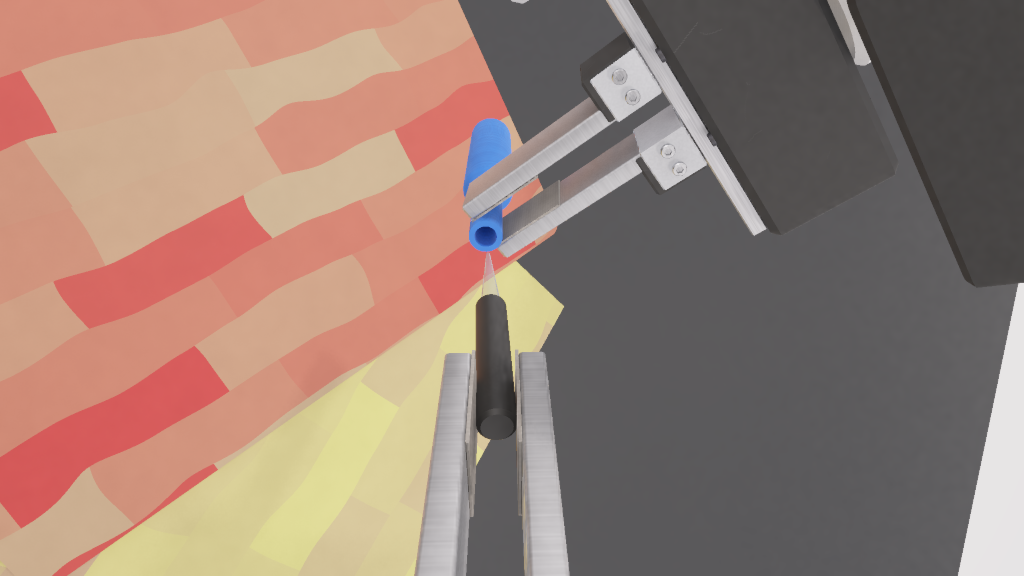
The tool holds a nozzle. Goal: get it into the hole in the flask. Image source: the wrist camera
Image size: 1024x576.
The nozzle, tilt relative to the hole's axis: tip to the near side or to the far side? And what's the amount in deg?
1° to the far side

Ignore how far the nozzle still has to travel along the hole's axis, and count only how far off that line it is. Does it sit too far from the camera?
Yes.

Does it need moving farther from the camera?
No.
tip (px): [488, 254]
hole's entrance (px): [485, 236]
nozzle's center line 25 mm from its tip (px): [489, 286]
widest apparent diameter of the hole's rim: 22 px
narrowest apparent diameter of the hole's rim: 20 px
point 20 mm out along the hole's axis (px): [484, 260]
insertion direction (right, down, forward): [-0.03, -0.50, 0.87]
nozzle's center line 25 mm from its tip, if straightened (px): [486, 287]
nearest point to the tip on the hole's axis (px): [485, 244]
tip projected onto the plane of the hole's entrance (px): [488, 245]
